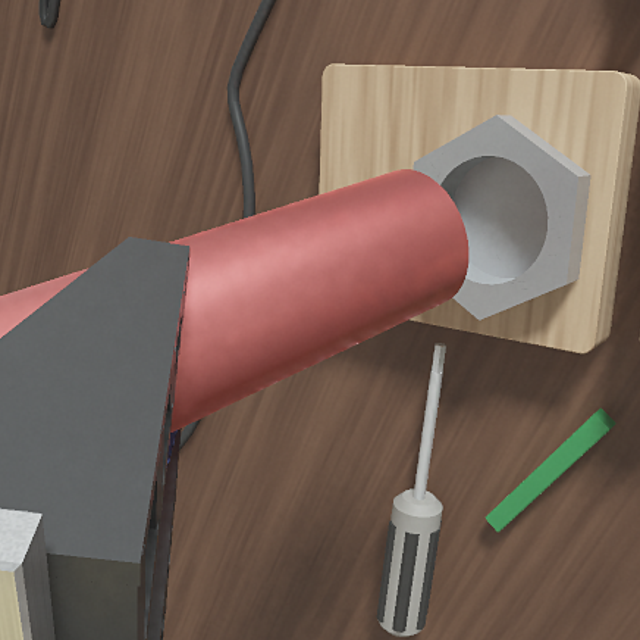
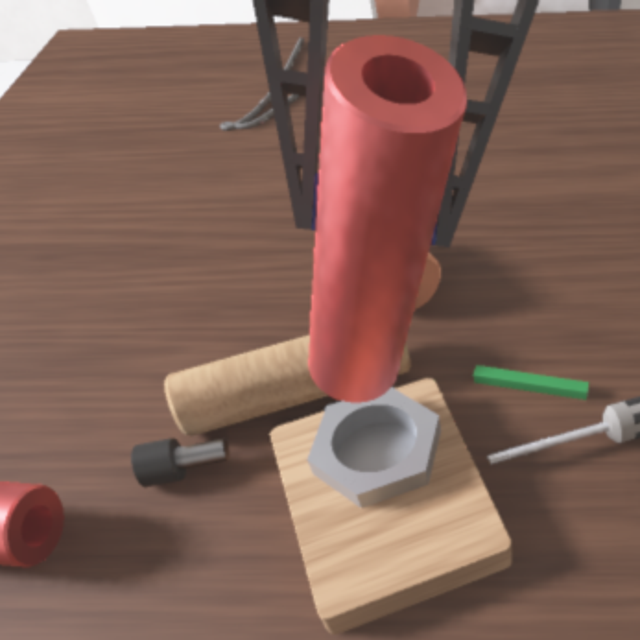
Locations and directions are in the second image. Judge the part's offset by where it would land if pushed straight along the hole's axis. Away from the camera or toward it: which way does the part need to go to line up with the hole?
toward
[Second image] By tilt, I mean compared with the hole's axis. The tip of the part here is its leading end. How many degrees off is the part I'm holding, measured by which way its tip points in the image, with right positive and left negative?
-13°
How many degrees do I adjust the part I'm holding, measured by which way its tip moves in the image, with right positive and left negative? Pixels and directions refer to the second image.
13°
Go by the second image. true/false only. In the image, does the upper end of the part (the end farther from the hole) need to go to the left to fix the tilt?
true
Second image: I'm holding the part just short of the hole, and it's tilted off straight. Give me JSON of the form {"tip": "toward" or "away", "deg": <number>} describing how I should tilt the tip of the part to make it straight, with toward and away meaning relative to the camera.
{"tip": "toward", "deg": 14}
